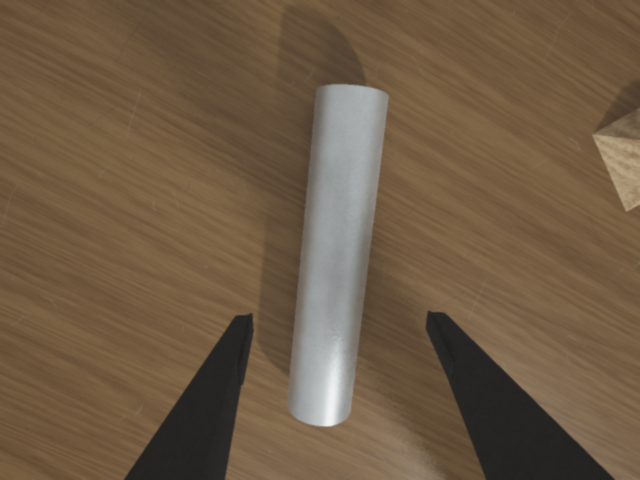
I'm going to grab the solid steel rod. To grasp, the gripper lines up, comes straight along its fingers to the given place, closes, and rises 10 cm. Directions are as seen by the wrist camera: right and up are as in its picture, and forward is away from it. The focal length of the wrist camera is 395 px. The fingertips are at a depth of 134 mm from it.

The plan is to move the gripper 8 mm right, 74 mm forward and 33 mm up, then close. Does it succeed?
No
